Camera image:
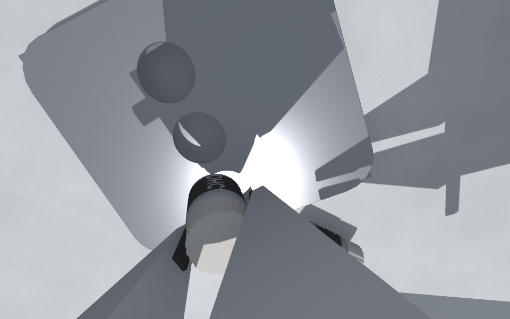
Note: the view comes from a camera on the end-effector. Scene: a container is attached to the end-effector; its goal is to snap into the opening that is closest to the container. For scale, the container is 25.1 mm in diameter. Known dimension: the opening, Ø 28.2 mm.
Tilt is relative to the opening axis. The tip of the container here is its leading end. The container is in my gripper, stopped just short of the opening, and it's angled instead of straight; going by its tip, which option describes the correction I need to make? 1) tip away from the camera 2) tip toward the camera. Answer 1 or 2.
2

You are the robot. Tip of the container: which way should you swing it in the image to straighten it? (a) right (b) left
a

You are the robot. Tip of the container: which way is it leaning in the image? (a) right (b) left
b

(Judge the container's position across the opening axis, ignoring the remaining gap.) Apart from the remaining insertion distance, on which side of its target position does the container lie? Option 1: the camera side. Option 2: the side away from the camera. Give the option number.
1

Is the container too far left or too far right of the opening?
left

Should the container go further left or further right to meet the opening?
right
